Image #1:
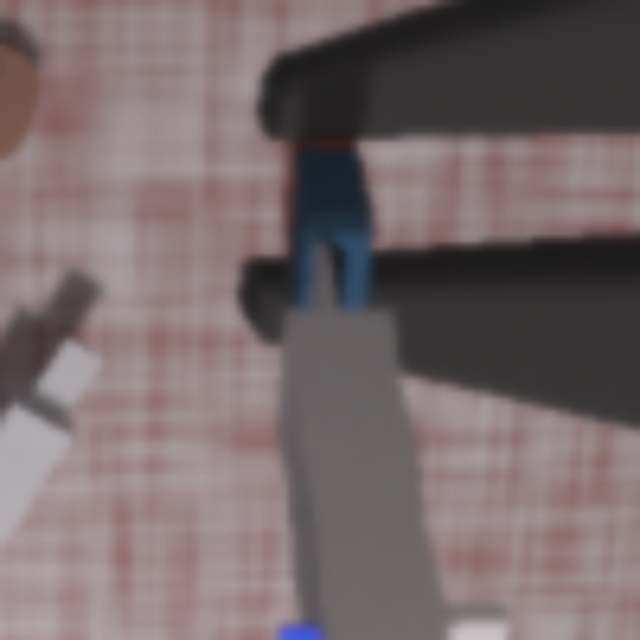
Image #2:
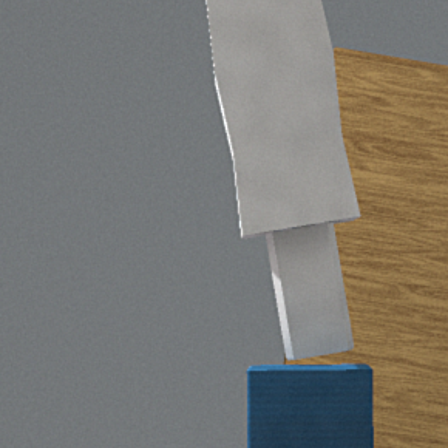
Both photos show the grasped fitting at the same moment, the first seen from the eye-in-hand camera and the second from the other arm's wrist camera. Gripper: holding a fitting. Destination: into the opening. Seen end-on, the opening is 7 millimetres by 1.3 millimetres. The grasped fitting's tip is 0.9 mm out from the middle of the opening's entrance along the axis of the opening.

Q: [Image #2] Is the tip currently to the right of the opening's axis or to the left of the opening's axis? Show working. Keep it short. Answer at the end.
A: Tip at (320, 355), opening at (309, 364)
Gap along the axis ≈ 0.9 mm
Pushed straight in, it lands at (321, 364)
Its miss has a component of 11.8 px to the right
Scale that way ≈ 10.69 px/mm
Offset = 11.8 / 10.69 = 1.1 mm
Answer: Right
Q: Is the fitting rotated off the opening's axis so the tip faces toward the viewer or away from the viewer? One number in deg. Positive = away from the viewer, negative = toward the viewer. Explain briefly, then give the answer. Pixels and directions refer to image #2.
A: If it were straight, the fitting would be seen about 89° from end-on
It's seen about 87° from end-on
Its tail end leans 89 - 87 = 2° toward the viewer, so its tip points away from the viewer
Answer: +2
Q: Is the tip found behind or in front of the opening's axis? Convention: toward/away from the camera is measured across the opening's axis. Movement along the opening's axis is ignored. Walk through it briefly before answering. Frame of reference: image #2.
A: Image #2: tip at (320, 355), opening at (309, 364)
Image #1: tip at (318, 273), opening at (335, 282)
Let g be the gap along the axis, d the offset away from image #2's camera, and s the offset to the right in image #2
s ≈ 1.1 mm
In image #2 it looks 0.9 mm out along the axis: 1.0 g + 0.02 d = 0.9
In image #1 it looks -1.1 mm across the axis (right is positive): -0.97 d + 0.25 s = -1.1
Solving: g = 0.9 mm, d = 1.4 mm
Answer: Behind
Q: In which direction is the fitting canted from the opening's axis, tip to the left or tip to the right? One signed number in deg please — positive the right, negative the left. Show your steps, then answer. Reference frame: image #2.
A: Tip at (320, 355)
30 mm back along its center line: (267, 38)
If it were straight, that would be at (318, 36)
The difference has a component of 50.3 px to the left
At about 10.67 px/mm, that's 50.3 / 10.67 = 4.7 mm
Its tail end leans asin(4.7 / 30) = 9° that way, so its tip points to the right
Answer: +9
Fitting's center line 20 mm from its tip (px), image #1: (343, 441)
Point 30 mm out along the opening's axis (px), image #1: (367, 488)
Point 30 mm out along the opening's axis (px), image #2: (306, 42)
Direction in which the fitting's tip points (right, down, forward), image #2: [0.17, 0.99, 0.04]
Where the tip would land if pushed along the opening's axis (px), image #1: (318, 268)
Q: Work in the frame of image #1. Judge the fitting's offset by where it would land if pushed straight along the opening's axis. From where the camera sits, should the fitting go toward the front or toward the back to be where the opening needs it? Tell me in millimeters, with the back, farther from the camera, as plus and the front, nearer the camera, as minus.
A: +1.4 mm
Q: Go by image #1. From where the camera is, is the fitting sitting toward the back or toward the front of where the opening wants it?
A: front
